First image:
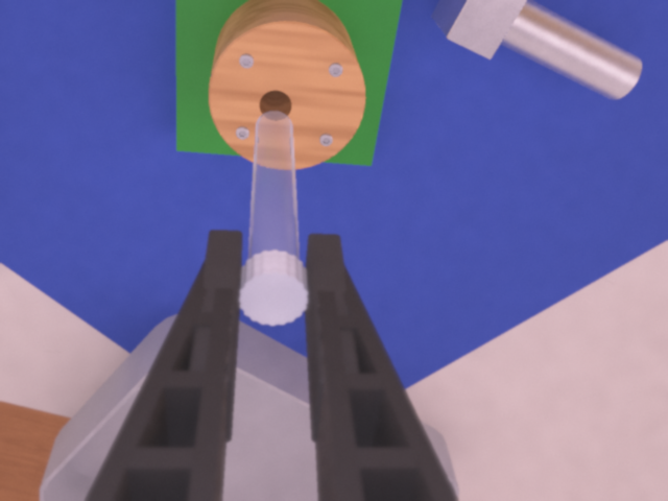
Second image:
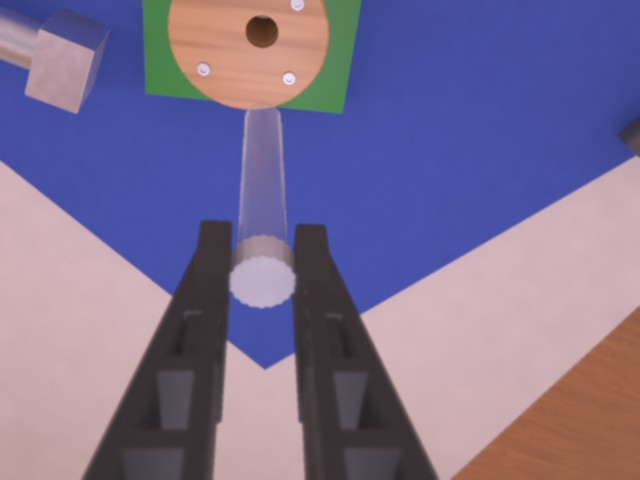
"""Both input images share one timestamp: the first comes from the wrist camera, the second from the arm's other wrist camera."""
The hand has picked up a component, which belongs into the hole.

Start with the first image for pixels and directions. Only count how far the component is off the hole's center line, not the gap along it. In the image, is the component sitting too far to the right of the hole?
No
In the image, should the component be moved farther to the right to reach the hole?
Yes
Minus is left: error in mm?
-1 mm
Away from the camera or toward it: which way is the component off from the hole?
toward
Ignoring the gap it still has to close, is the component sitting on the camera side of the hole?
Yes
